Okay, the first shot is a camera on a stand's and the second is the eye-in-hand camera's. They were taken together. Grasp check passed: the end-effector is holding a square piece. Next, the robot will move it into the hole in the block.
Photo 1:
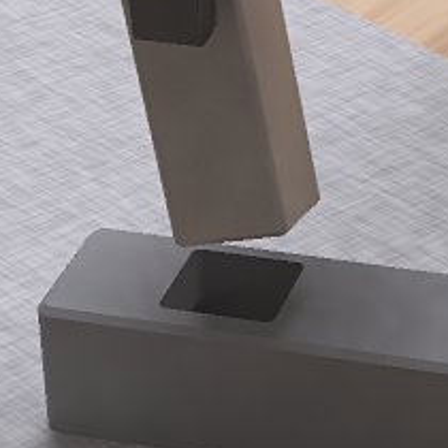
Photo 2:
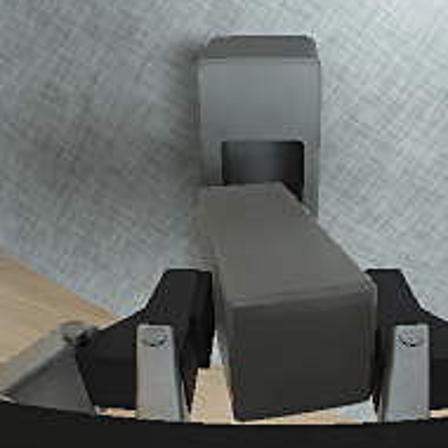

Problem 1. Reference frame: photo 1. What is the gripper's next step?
Swing the square piece's tail end 10 deg right and 16 deg to the near side, pivoting on its tip. Move the square piece 4.2 mm left and 7.4 mm to the far side. Then guide it straight in.

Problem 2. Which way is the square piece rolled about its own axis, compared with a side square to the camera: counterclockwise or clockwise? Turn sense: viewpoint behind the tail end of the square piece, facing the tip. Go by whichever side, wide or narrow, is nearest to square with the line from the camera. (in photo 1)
clockwise
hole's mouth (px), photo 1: [232, 284]
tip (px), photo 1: [249, 226]
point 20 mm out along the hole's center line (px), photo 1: [229, 205]
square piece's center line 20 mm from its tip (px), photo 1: [230, 136]
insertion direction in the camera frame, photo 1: [-0.01, 0.82, 0.58]
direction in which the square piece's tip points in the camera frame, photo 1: [0.18, 0.93, 0.33]
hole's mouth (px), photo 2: [262, 178]
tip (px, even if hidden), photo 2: [242, 225]
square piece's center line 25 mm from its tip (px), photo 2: [255, 255]
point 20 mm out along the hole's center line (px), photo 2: [260, 209]
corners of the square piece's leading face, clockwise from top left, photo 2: [200, 190], [279, 184], [281, 258], [205, 265]
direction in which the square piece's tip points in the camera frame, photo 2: [-0.21, -0.16, 0.96]
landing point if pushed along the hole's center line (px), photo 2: [245, 194]
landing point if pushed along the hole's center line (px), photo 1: [252, 301]

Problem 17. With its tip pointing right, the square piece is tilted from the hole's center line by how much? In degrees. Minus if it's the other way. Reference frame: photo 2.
-11

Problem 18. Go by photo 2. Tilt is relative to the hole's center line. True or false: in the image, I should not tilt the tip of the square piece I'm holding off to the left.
True
